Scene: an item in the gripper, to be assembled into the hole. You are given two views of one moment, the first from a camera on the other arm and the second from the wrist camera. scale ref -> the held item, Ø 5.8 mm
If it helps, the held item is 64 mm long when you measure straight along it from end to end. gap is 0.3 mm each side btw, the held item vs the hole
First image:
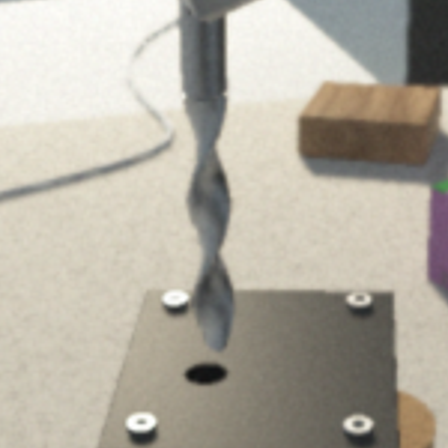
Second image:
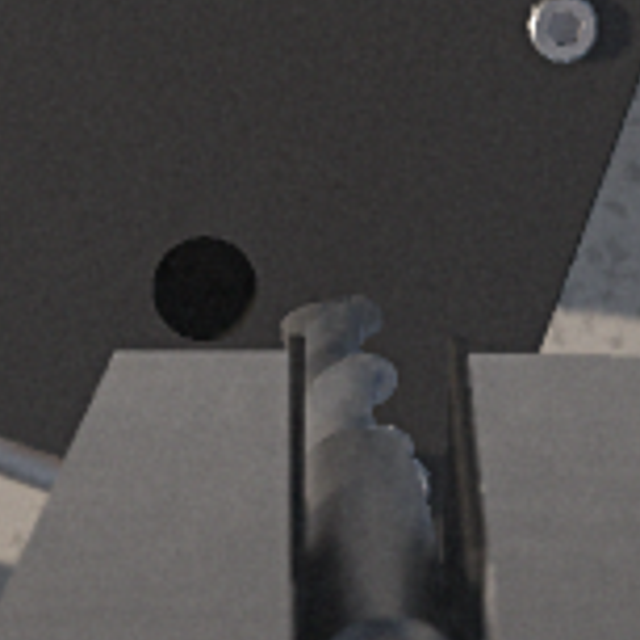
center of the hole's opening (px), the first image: (206, 373)
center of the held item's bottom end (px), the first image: (214, 341)
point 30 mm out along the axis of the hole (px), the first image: (195, 179)
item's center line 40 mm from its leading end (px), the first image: (203, 56)
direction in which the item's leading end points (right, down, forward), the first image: [-0.04, 0.85, 0.53]
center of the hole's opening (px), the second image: (205, 289)
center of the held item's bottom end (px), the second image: (332, 323)
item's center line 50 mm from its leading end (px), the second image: (372, 587)
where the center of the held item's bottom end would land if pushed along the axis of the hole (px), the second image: (329, 290)
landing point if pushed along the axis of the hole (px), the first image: (218, 399)

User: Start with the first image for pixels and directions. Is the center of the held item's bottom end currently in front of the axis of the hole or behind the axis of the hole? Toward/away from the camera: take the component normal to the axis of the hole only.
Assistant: in front

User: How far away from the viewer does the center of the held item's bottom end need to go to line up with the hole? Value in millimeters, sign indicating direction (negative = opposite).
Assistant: 7

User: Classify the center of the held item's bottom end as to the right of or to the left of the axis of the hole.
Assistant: right

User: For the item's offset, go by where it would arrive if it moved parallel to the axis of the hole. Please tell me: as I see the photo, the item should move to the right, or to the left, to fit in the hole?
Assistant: To the left

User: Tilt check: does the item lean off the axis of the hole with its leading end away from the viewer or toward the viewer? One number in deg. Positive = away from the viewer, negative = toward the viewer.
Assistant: 1
